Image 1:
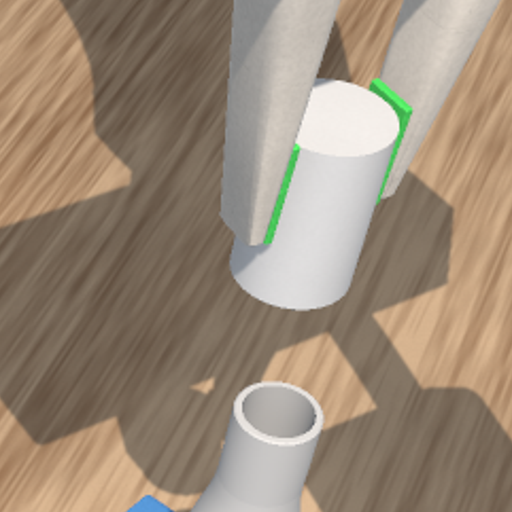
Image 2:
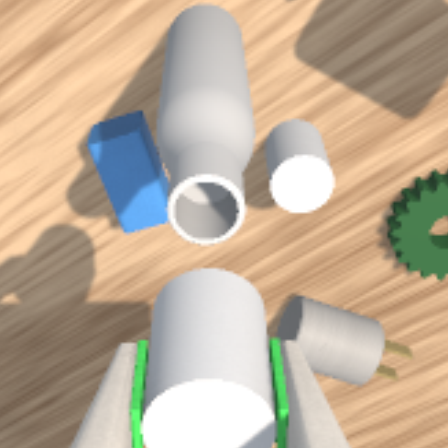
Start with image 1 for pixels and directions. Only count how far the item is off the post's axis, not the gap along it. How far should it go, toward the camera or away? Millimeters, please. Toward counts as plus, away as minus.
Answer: +4.0 mm

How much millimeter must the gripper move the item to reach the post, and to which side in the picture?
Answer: 4.9 mm to the right

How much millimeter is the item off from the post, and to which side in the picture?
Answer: 4.9 mm to the left
